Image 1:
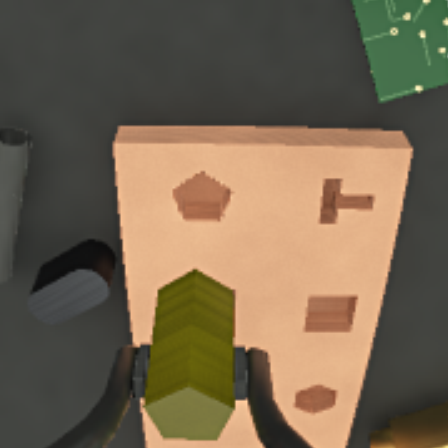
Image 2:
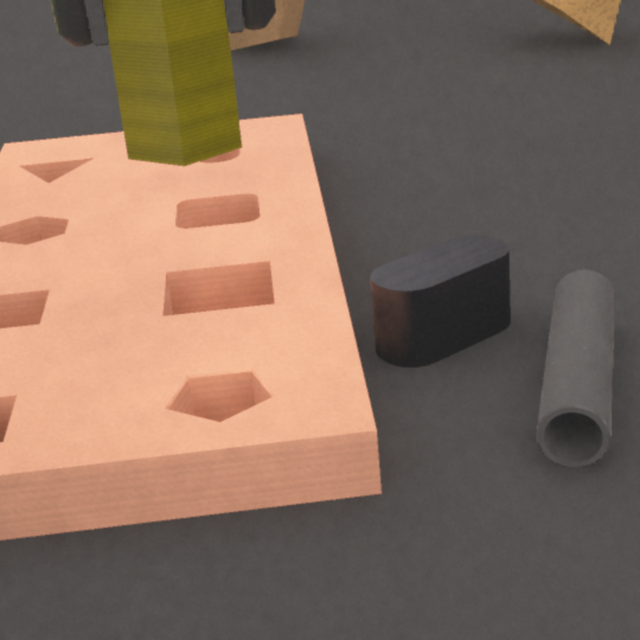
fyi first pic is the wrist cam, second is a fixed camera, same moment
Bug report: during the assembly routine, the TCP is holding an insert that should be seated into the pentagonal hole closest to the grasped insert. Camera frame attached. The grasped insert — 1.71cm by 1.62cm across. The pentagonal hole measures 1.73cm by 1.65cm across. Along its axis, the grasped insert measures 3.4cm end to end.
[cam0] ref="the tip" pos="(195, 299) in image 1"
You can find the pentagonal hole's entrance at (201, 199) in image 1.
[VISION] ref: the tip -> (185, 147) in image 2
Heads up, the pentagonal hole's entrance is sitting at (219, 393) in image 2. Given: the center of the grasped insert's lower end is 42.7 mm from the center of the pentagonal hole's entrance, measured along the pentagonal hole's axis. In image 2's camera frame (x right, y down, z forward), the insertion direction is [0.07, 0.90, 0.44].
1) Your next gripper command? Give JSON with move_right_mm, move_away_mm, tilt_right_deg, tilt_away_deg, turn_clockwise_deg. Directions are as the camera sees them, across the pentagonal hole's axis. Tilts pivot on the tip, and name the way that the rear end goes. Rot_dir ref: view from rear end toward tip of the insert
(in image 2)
{"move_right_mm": 0.0, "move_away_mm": -0.1, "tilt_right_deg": 0, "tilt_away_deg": 0, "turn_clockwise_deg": 0}
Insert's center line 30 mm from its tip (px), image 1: (190, 400)
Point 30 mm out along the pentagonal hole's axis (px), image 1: (197, 264)
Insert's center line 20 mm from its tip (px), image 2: (167, 15)
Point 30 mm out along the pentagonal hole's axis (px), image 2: (196, 226)
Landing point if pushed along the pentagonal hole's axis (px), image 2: (219, 393)
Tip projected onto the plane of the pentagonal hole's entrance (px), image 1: (201, 200)
